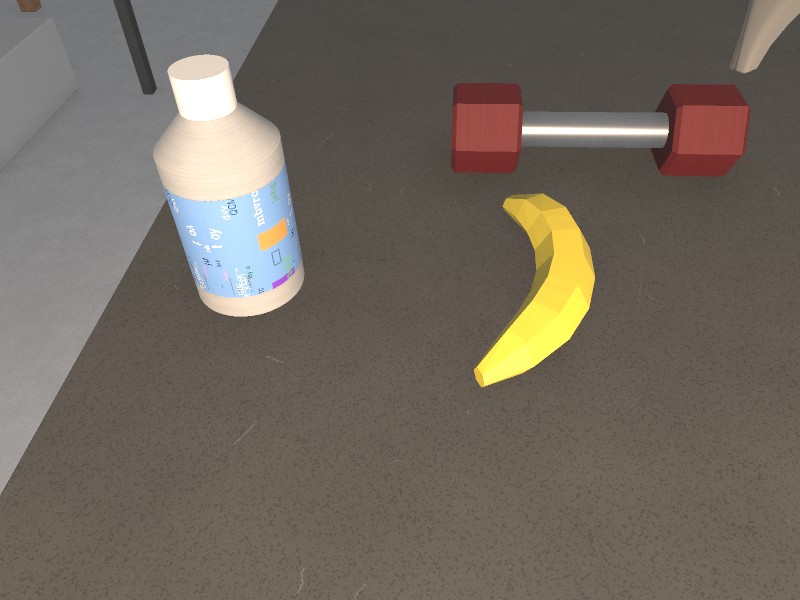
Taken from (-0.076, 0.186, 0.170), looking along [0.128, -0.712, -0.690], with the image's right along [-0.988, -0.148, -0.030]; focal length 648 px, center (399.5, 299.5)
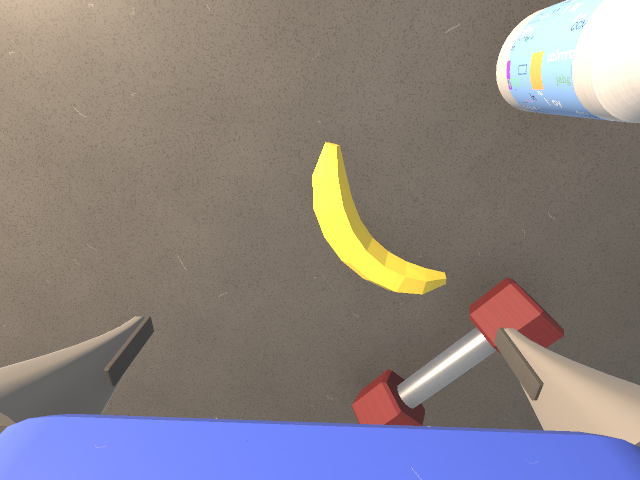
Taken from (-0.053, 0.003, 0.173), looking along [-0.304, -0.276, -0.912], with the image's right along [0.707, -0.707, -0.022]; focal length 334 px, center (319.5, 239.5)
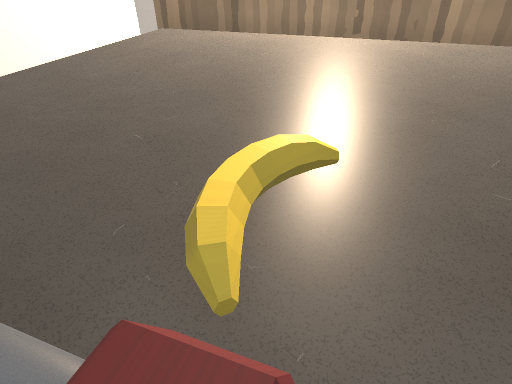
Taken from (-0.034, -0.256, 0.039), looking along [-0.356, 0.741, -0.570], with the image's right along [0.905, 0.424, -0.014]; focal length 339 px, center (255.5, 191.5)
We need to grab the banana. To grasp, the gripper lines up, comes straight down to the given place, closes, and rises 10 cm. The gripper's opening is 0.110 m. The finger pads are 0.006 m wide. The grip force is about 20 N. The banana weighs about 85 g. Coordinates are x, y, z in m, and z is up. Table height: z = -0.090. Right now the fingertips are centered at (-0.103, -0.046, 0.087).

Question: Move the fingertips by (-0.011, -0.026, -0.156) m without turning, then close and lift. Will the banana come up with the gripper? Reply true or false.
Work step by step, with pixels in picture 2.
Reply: Open fingertips: (269, 222) and (410, 227)
Their height above the table: 0.021 m
Way in: clear.
The fingers overlap it by 0.007 m from their tips.
They meet a corner or a slope.
That's too steep for friction to hold.
Answer: false

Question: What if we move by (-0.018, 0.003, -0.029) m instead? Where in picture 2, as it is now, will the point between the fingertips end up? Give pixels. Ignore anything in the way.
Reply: (288, 303)

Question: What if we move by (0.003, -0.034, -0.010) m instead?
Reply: (393, 358)

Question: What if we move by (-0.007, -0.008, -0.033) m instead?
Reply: (326, 297)

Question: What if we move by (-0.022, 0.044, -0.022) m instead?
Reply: (195, 252)

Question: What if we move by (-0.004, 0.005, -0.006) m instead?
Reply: (304, 314)

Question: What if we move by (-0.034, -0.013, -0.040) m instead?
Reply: (291, 329)

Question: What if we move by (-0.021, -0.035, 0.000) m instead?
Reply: (350, 415)

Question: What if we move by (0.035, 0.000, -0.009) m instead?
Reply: (403, 247)
